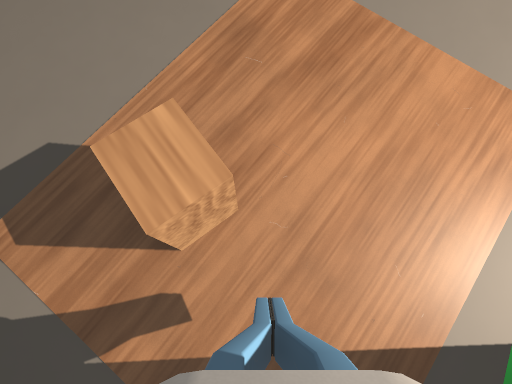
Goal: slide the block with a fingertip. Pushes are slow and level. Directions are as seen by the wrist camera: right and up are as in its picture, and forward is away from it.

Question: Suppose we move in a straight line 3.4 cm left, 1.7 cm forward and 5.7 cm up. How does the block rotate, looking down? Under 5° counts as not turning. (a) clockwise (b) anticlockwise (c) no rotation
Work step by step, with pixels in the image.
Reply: The push goes from (269, 313) to (205, 197).
In the image, it goes mostly up.
The center of mass is at (178, 184).
The push's line passes right of the center of mass.
Pushing up, right of the center of mass, turns it counterclockwise.
Answer: b

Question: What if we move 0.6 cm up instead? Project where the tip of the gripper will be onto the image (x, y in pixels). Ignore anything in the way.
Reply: (269, 301)

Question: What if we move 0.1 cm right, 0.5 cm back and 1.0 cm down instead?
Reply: (270, 339)
